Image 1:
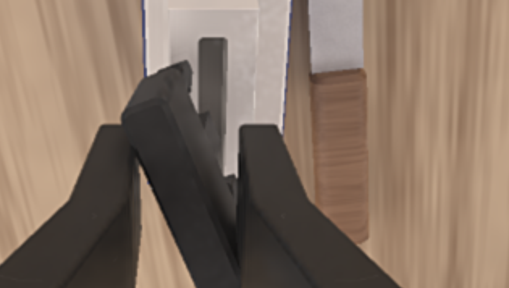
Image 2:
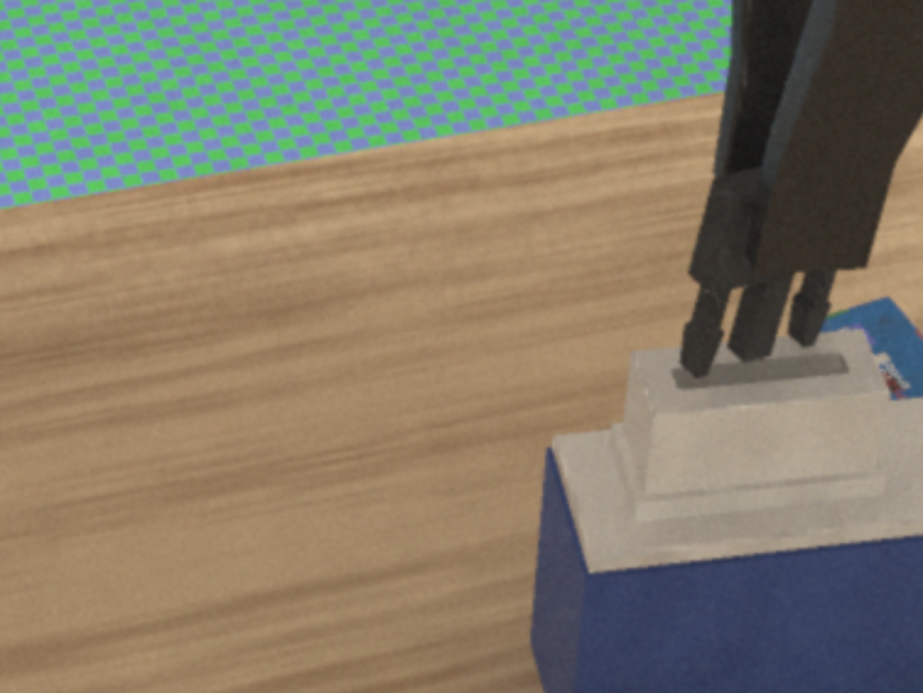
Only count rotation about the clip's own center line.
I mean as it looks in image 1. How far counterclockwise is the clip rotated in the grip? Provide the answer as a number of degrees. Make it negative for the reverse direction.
22

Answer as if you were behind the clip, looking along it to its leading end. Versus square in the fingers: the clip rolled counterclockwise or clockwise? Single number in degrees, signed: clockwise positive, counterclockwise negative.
-22

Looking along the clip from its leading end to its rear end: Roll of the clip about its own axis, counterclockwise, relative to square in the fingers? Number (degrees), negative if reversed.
-22

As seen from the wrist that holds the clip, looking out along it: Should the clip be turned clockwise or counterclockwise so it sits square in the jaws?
Clockwise
